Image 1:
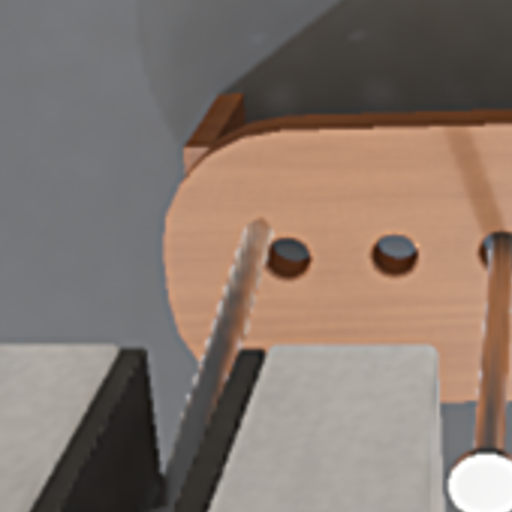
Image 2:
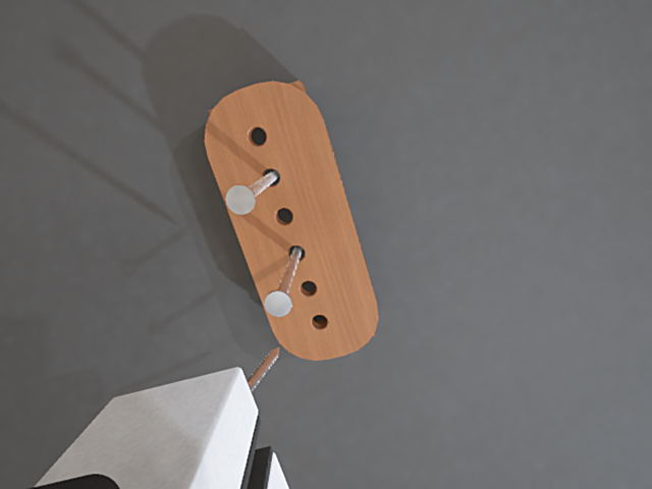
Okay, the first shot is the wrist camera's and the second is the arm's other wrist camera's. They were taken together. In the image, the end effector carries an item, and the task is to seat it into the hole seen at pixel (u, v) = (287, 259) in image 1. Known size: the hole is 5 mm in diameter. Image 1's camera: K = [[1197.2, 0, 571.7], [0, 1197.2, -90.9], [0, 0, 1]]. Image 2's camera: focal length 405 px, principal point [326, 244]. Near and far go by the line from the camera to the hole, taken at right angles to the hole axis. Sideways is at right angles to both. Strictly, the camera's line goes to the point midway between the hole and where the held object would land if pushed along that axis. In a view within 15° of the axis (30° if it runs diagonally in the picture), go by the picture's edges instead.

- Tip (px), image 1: [262, 219]
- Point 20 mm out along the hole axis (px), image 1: [241, 377]
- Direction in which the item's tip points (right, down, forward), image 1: [-0.15, -0.10, 0.98]
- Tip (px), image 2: [278, 347]
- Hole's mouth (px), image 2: [319, 322]
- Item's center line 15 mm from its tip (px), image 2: [258, 374]
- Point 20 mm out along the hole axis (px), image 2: [315, 358]
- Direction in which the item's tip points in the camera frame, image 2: [0.23, -0.20, 0.95]
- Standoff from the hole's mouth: 11.3 mm
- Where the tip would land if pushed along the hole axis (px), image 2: [284, 328]
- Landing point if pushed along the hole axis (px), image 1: [287, 164]
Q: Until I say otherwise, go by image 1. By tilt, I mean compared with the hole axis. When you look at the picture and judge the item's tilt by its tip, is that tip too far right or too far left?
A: The tip is too far left.
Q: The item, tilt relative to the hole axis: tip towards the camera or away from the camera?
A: Away
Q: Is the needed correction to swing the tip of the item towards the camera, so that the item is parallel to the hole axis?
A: Yes
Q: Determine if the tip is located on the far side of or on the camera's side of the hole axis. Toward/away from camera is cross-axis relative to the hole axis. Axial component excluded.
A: Camera's side
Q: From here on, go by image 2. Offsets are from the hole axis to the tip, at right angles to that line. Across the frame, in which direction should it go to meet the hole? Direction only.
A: right
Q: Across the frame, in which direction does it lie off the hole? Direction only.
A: left
